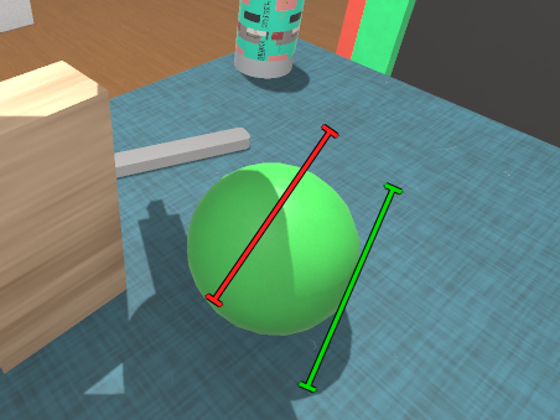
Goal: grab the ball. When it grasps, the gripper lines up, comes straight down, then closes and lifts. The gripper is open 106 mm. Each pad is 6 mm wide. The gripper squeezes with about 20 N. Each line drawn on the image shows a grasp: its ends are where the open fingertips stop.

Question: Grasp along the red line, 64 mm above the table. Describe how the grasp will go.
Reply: It slips out of the fingers as they lift.
